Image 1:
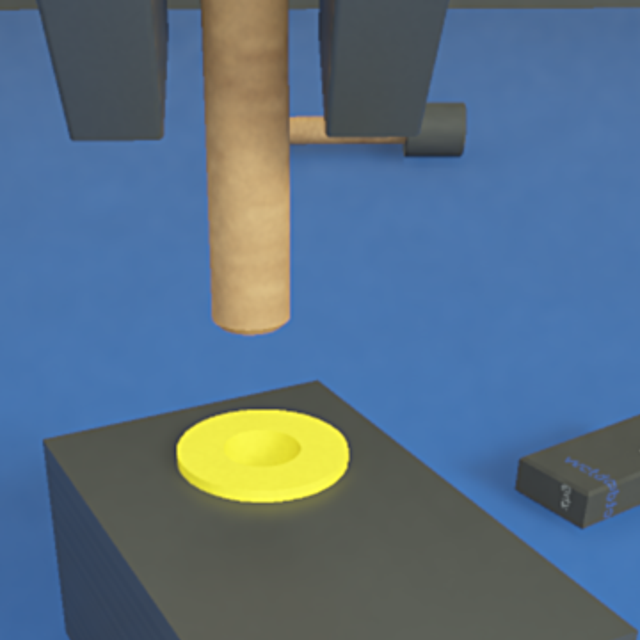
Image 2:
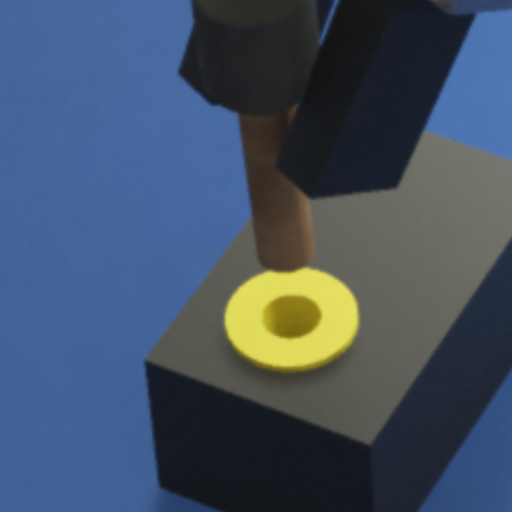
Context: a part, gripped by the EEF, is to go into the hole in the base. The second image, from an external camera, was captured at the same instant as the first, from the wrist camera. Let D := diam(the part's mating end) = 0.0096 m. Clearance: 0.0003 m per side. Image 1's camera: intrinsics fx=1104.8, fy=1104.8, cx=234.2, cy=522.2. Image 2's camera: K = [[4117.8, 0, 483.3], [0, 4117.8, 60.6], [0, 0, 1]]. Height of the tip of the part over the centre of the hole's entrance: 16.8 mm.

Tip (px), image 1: [250, 324]
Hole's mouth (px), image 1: [262, 447]
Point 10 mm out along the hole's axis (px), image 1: [262, 378]
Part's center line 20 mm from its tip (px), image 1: [247, 157]
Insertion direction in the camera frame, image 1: [0.01, 0.85, 0.53]
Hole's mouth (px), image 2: [291, 316]
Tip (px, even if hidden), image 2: [286, 255]
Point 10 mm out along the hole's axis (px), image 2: [288, 276]
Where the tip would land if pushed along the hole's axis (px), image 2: [291, 323]
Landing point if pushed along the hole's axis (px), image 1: [251, 444]
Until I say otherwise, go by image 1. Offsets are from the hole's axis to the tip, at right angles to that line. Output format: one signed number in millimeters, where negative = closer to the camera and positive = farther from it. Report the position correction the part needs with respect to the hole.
-1
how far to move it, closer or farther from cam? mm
closer, 1 mm
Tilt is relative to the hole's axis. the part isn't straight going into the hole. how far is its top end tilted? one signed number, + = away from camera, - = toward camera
+3°
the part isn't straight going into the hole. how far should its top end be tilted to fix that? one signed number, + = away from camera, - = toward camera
-3°
